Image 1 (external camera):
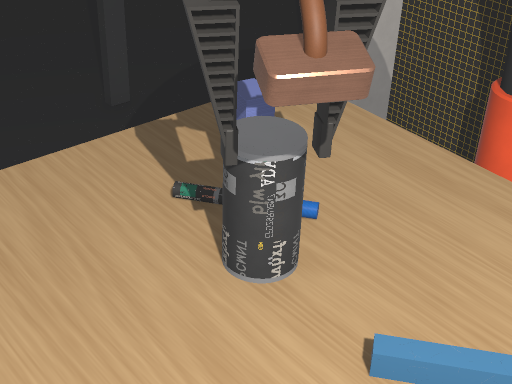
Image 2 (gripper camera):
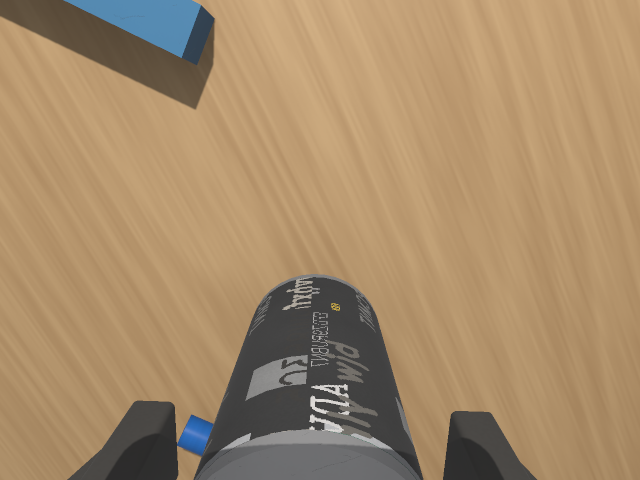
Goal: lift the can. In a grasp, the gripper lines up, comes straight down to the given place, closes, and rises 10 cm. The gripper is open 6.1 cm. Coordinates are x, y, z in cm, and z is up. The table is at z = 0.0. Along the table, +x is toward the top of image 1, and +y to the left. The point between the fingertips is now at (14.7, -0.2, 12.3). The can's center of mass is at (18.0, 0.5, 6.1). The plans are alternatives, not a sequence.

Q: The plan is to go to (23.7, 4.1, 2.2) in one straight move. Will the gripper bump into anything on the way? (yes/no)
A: yes

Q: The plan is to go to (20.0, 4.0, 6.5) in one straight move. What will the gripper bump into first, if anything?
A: The can
